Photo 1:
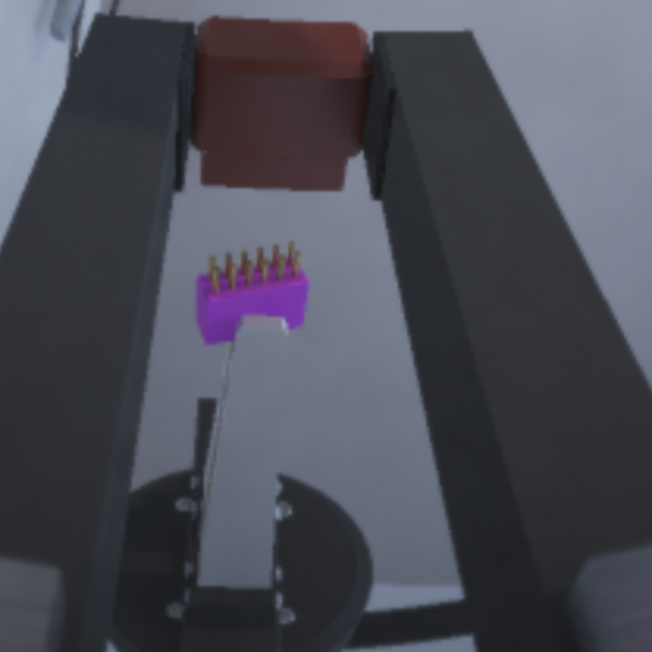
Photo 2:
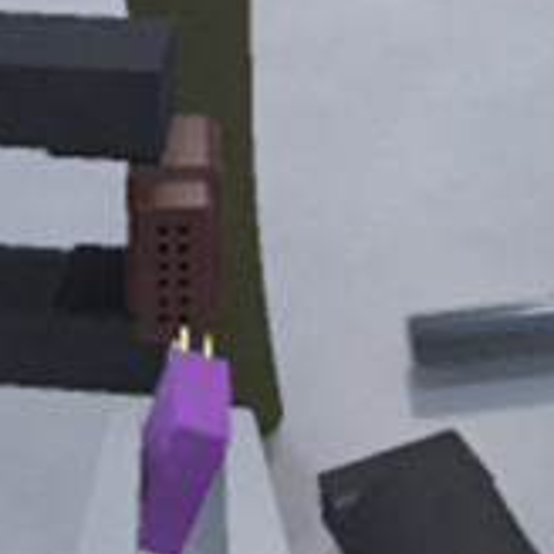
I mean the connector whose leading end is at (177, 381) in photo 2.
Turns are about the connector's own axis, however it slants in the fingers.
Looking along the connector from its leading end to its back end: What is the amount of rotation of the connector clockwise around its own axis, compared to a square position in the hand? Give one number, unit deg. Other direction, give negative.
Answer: -19

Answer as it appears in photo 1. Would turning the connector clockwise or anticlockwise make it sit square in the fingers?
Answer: clockwise

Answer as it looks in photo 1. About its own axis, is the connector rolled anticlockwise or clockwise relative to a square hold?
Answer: anticlockwise

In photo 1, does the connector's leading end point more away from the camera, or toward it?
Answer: toward

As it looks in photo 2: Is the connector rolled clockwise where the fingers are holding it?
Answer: yes
